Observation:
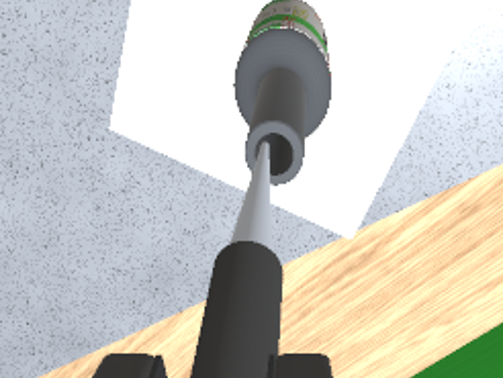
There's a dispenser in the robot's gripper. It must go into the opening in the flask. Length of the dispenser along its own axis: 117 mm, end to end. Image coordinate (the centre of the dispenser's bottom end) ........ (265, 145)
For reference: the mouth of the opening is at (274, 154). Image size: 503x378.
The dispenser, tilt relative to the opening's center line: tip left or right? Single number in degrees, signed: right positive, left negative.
-0.8
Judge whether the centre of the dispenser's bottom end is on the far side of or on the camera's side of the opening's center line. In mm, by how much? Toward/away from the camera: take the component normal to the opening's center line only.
camera's side, 4 mm
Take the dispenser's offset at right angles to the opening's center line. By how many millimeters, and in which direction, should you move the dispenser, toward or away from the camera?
4 mm away from the camera
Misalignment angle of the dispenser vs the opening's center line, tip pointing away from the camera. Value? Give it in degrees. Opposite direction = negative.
-3.3
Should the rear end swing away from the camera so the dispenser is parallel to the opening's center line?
no
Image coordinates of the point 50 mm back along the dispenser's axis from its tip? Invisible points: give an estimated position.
(249, 261)
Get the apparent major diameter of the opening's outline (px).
43 px
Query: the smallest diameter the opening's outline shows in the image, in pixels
39 px
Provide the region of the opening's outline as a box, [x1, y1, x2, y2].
[254, 132, 293, 175]
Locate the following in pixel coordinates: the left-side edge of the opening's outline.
(254, 150)
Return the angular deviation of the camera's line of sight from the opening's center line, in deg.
17.9°
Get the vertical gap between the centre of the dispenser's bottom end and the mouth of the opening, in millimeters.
7 mm
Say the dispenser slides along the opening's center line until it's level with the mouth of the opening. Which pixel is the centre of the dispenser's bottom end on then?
(266, 135)
